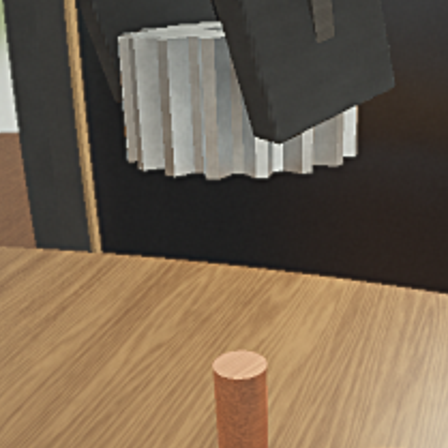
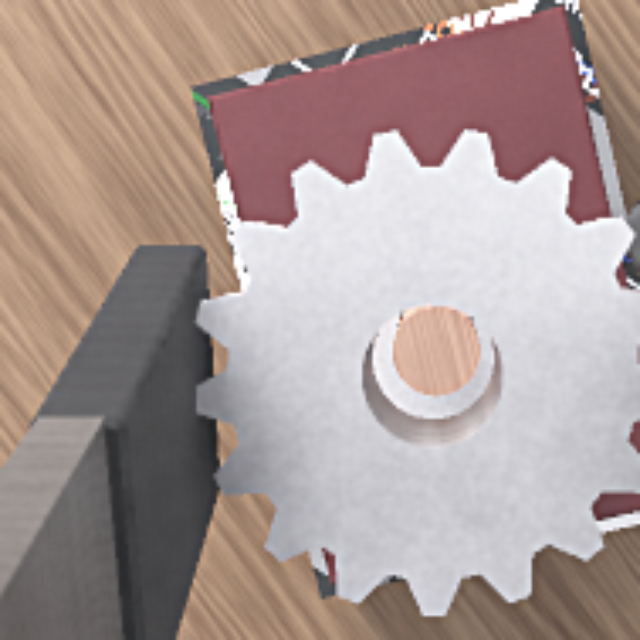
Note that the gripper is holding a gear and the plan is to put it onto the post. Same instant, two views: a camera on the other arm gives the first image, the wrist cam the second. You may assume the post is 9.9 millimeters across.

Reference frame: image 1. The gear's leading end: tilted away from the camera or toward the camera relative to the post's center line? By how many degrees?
0°

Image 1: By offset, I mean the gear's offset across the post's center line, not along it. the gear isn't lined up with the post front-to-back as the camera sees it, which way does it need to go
forward, toward the camera

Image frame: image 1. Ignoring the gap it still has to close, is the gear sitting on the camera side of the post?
No

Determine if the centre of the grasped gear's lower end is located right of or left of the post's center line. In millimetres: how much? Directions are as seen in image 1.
Right, 2 mm
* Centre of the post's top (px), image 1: (239, 364)
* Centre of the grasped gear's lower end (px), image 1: (242, 147)
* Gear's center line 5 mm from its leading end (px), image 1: (241, 117)
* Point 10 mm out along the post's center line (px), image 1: (237, 315)
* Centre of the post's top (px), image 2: (436, 351)
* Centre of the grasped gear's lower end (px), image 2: (433, 358)
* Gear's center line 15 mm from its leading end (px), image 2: (432, 371)
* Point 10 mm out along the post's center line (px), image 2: (436, 358)
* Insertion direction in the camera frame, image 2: [0.03, -0.14, 0.99]
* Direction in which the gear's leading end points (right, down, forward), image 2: [0.03, -0.13, 0.99]
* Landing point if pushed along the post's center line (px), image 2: (433, 331)
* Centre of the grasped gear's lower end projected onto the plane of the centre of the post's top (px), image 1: (248, 359)

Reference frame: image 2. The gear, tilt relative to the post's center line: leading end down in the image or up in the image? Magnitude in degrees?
0°
